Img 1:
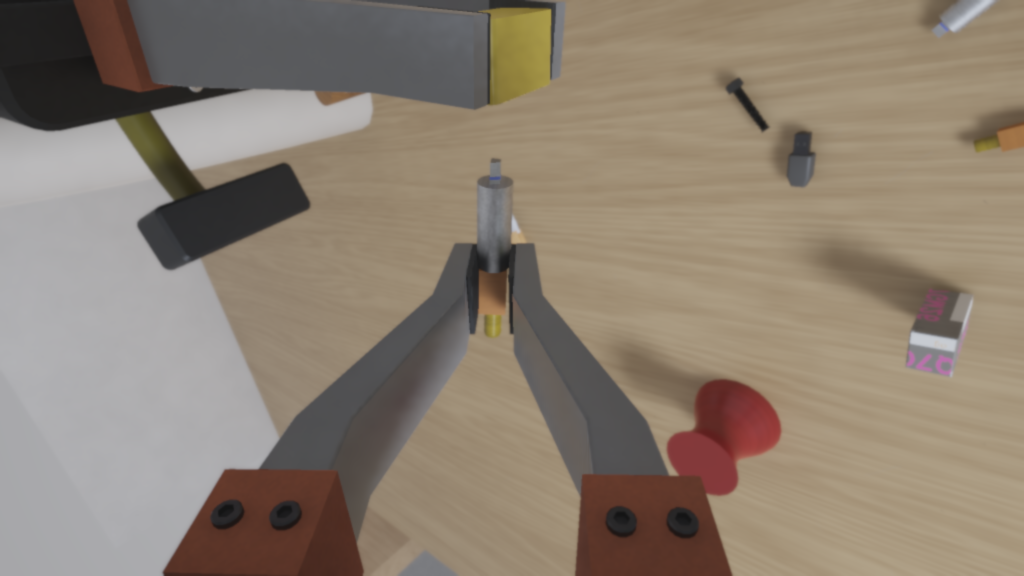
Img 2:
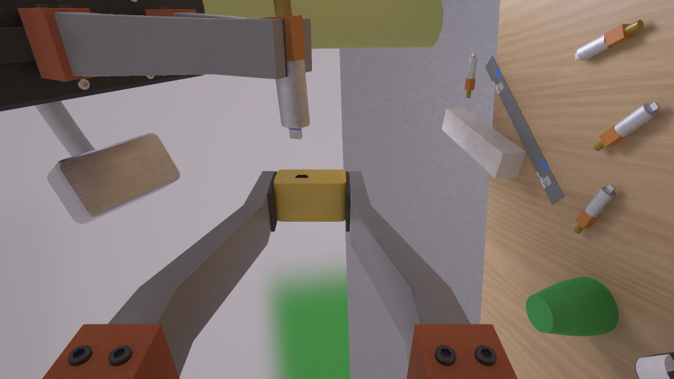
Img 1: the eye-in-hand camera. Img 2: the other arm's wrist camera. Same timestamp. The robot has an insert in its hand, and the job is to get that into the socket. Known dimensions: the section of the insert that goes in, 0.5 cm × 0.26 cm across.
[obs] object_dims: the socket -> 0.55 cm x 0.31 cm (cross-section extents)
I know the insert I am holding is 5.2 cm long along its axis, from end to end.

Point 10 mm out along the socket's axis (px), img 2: (300, 153)

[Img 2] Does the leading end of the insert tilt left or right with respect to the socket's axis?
Right

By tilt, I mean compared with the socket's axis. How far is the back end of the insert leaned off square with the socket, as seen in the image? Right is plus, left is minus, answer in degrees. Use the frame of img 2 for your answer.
-3.2°
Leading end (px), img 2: (297, 137)
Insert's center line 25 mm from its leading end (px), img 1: (494, 249)
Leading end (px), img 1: (495, 160)

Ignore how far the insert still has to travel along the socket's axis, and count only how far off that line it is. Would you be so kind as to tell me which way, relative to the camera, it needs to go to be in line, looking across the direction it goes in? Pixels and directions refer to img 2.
Toward the camera

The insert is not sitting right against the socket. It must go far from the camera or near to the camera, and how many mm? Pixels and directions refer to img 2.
Near to the camera, by 1.3 mm.
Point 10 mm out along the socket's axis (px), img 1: (493, 135)

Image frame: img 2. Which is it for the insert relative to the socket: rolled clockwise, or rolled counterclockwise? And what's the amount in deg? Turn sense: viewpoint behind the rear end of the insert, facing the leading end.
28.1° clockwise

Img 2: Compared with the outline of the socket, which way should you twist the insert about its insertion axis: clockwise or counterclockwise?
Twist it counterclockwise.
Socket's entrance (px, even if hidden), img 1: (492, 93)
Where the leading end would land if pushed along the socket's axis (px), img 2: (299, 175)
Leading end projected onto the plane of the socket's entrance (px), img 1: (493, 95)
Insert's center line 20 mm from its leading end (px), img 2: (291, 85)
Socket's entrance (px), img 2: (302, 176)
